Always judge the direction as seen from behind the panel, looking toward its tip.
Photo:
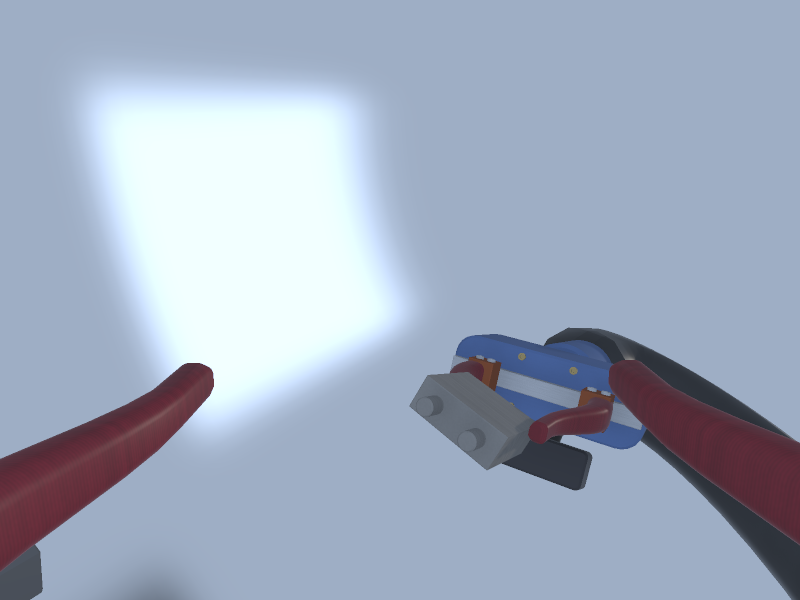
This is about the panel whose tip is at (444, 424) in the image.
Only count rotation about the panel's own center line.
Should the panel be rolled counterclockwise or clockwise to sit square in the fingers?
Clockwise
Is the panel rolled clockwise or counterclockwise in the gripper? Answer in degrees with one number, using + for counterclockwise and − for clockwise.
19
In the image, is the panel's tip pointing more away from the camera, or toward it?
Toward
